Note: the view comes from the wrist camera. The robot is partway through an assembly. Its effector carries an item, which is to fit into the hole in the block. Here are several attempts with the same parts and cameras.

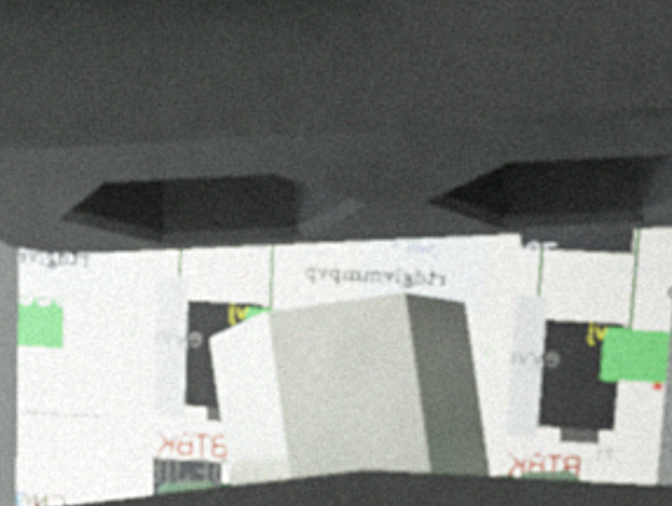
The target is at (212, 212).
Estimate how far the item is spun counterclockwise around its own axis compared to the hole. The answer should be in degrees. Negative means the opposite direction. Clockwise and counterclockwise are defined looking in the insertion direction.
-3.2
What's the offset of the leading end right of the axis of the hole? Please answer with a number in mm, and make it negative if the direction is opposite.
12.1
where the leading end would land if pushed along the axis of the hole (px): (334, 196)

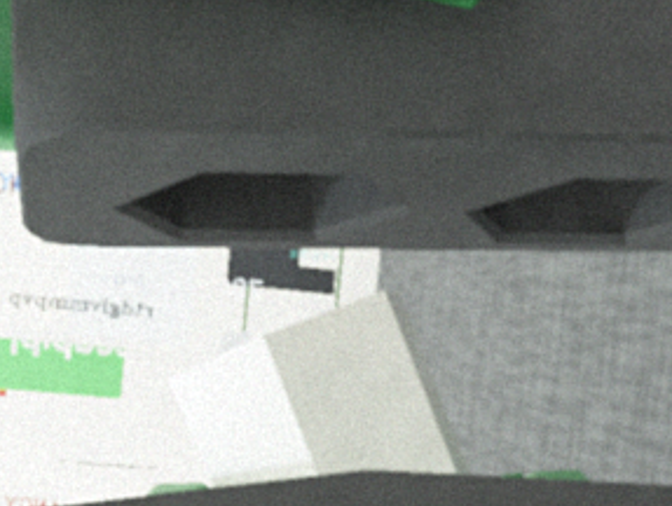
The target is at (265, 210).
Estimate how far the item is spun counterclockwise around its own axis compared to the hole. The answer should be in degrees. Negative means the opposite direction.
-8.7
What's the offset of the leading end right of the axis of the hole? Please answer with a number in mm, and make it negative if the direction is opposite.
1.8
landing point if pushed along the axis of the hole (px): (282, 180)

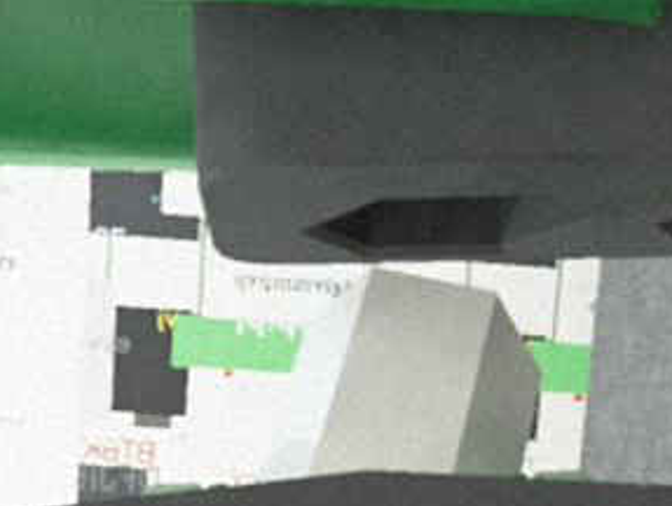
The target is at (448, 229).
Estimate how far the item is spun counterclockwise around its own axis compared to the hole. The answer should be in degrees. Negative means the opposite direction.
3.0
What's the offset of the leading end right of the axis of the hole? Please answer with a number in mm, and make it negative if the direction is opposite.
-2.9
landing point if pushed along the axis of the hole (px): (420, 233)

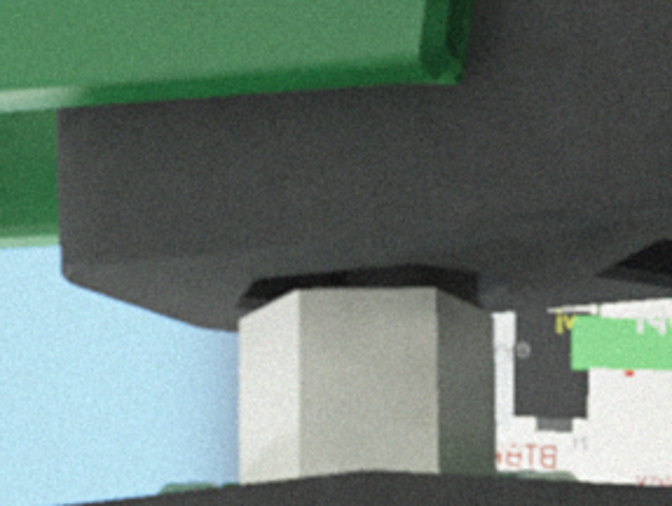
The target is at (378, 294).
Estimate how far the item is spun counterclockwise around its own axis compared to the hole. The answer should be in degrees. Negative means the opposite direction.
-17.4
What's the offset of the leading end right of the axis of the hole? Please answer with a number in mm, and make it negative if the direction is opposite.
-1.1
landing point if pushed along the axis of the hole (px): (366, 290)

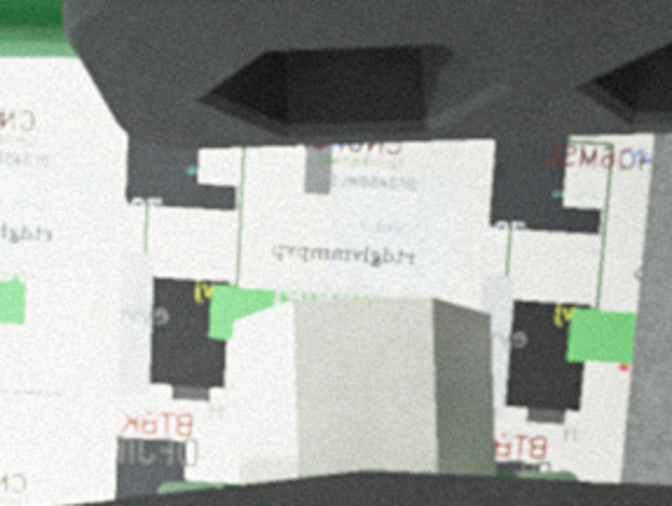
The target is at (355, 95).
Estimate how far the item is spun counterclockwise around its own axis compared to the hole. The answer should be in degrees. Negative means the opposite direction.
0.0
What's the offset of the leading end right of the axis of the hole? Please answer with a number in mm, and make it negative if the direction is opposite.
0.0
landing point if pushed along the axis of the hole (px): (355, 95)

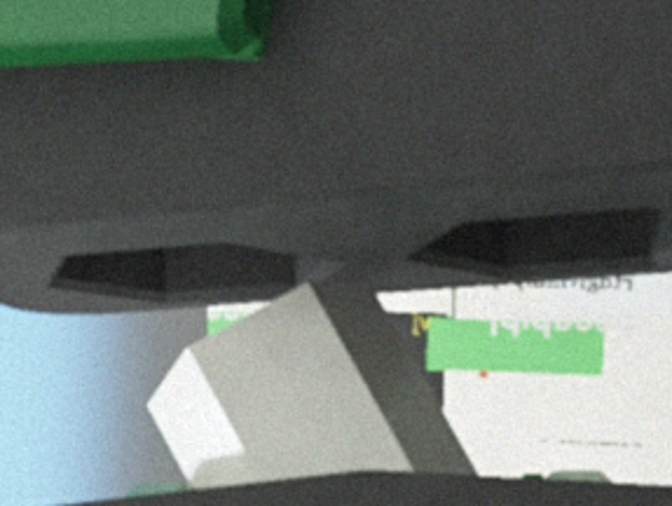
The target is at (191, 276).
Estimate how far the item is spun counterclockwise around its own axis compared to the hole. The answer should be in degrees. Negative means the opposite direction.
-12.4
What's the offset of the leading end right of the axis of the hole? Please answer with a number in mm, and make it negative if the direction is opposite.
6.5
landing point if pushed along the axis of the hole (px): (257, 273)

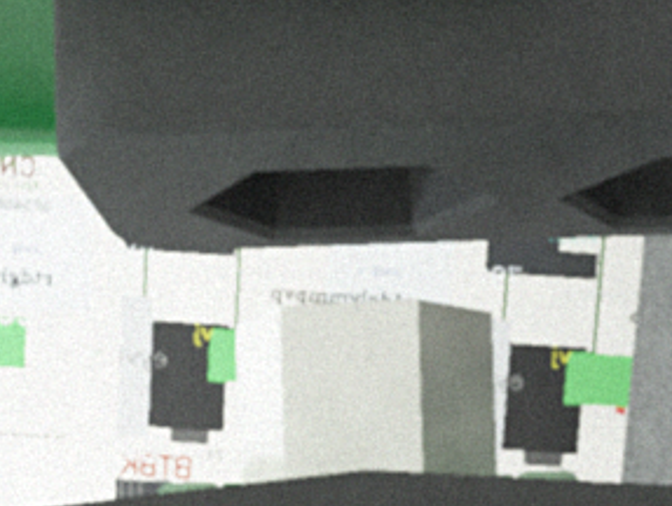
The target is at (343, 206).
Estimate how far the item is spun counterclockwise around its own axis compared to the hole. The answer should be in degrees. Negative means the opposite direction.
6.9
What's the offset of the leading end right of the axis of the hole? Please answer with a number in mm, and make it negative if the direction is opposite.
1.6
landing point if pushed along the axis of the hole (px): (358, 195)

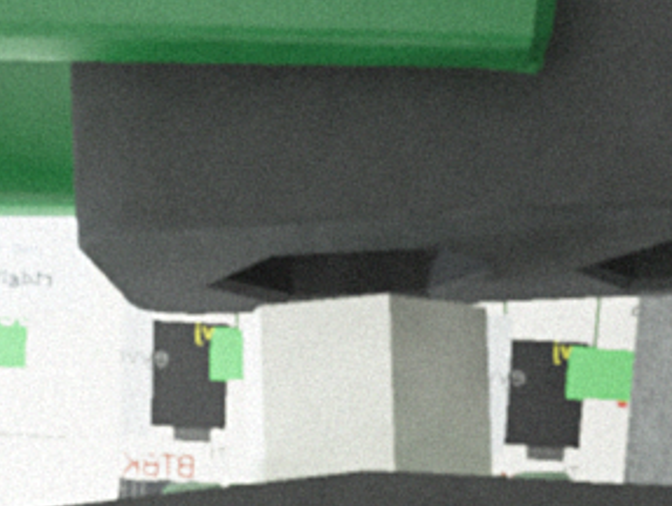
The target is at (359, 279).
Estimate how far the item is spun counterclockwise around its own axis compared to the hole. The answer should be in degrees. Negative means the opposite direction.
18.8
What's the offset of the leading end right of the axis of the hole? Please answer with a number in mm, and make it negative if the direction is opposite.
0.1
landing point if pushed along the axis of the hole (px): (360, 271)
